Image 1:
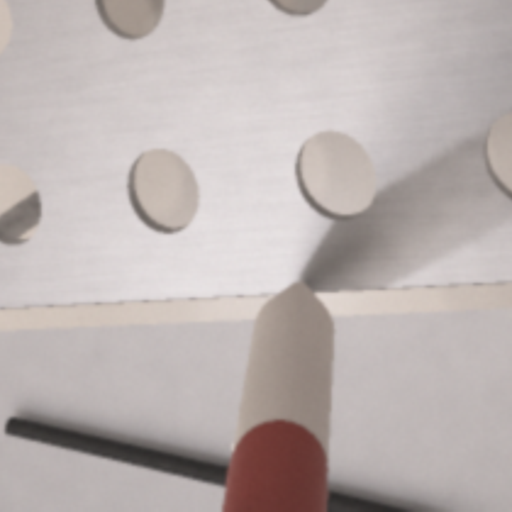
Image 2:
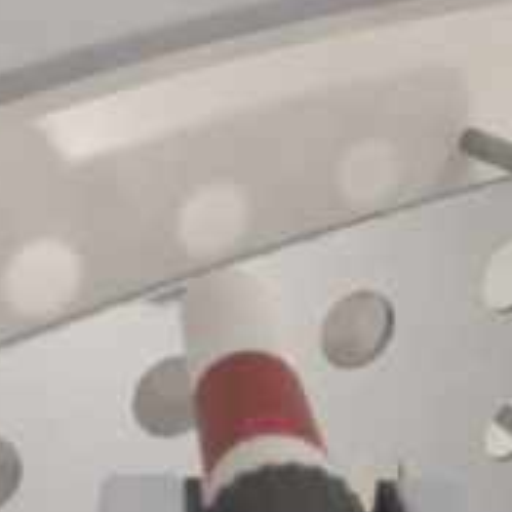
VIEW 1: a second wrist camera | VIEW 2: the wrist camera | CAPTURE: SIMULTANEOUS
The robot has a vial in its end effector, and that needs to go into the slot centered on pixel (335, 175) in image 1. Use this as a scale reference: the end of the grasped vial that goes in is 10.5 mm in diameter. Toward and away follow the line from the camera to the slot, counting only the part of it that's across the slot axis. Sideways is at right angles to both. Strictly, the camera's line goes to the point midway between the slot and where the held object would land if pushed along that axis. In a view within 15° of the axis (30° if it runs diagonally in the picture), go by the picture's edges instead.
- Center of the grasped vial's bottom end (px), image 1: [298, 290]
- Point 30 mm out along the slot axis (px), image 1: [237, 286]
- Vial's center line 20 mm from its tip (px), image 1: [288, 386]
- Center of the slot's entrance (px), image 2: [175, 397]
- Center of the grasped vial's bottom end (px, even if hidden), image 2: [217, 283]
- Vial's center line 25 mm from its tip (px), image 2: [239, 364]
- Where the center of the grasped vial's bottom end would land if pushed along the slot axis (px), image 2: [213, 280]
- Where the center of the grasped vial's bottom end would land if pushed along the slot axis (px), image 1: [301, 286]

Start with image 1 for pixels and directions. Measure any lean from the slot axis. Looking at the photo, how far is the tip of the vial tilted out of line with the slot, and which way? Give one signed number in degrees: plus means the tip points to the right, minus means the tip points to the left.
-16°

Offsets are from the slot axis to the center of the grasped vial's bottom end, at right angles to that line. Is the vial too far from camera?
Yes
